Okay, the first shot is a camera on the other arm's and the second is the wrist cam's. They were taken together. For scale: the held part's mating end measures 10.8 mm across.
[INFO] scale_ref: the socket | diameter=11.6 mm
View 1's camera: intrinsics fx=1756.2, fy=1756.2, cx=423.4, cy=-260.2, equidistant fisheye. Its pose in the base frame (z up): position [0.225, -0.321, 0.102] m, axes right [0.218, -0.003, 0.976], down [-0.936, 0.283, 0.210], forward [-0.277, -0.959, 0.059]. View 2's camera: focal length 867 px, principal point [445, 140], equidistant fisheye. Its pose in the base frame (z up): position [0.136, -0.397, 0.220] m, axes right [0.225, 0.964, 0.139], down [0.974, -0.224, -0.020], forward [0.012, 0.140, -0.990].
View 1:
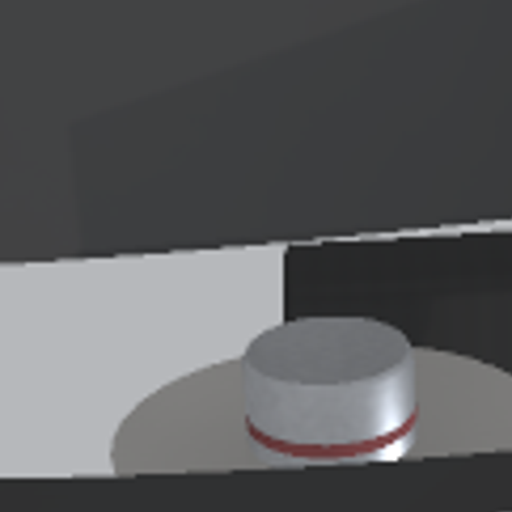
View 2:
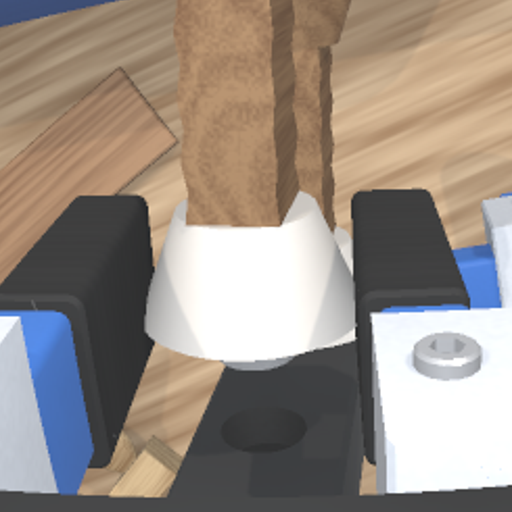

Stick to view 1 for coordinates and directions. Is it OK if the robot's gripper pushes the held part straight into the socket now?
Yes. It's lined up and straight, so push it straight in.
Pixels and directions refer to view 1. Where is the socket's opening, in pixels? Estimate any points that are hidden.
[317, 174]
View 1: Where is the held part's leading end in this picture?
[326, 349]
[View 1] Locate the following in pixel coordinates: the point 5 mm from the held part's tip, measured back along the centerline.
[331, 418]
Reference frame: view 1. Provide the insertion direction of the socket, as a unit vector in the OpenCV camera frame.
[-0.05, -0.99, -0.09]
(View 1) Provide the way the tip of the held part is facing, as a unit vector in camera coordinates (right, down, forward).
[-0.04, -0.99, -0.09]
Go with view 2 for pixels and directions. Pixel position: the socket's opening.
[263, 428]
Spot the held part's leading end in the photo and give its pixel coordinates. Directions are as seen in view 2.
[256, 351]
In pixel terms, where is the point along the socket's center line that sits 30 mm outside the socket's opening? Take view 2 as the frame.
[246, 219]
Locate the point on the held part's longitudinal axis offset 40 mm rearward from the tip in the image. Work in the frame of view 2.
[238, 38]
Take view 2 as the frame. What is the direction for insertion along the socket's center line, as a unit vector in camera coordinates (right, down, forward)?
[-0.01, 0.97, 0.24]
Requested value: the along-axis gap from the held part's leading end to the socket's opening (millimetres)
11.8 mm
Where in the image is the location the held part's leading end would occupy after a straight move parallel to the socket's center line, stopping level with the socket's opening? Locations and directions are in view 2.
[263, 428]
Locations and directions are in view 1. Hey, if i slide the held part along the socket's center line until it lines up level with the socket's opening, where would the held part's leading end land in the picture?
[314, 175]
